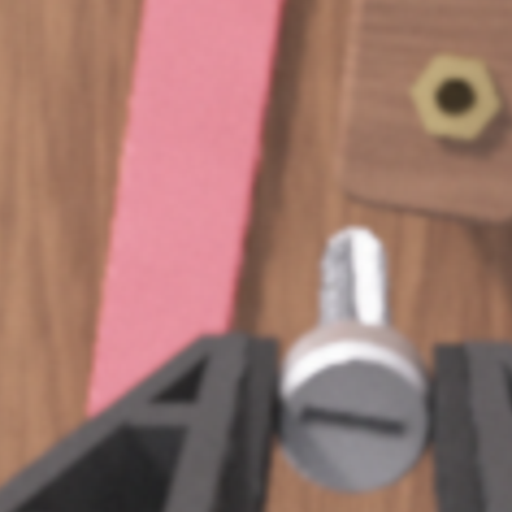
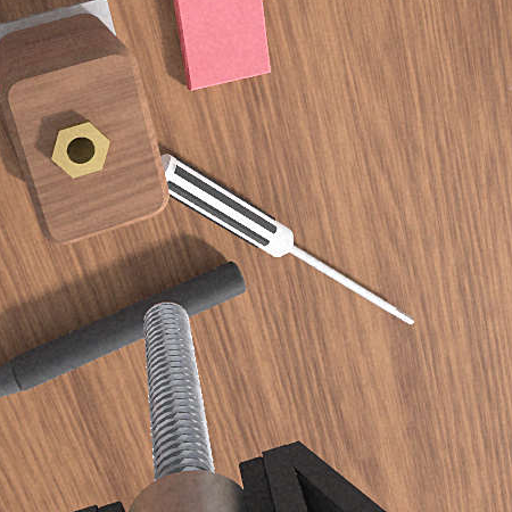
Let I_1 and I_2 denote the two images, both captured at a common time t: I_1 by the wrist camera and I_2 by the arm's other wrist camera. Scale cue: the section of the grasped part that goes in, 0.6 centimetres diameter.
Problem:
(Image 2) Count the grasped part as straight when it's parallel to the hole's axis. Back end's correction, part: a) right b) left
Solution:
a
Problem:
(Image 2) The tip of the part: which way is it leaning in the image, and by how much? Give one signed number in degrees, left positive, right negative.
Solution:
-10.2°
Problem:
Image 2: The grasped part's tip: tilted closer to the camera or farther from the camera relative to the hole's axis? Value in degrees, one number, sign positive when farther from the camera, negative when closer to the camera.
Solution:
-0.7
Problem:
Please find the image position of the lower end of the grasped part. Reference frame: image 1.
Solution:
[355, 259]
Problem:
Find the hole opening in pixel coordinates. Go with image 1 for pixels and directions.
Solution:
[455, 97]
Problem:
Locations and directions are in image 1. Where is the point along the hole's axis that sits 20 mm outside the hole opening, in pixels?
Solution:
[439, 132]
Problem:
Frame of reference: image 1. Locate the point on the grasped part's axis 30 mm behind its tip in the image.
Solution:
[354, 400]
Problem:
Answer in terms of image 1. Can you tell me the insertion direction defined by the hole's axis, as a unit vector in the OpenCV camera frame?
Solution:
[0.17, -0.21, 0.96]
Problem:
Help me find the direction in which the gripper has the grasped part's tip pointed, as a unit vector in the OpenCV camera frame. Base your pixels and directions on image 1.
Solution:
[-0.01, -0.21, 0.98]
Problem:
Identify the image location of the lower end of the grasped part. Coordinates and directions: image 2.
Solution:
[165, 319]
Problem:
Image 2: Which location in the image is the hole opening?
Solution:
[81, 150]
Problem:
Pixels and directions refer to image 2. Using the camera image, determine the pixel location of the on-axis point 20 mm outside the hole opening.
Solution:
[94, 184]
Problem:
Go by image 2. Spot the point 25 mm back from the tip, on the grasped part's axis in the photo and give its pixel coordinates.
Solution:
[185, 484]
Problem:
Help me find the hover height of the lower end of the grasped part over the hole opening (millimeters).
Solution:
68.8 mm
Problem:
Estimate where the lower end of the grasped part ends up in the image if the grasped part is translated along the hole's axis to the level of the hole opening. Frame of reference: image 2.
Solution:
[91, 146]
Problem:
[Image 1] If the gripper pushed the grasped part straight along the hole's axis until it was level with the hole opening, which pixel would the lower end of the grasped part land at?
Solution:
[439, 96]
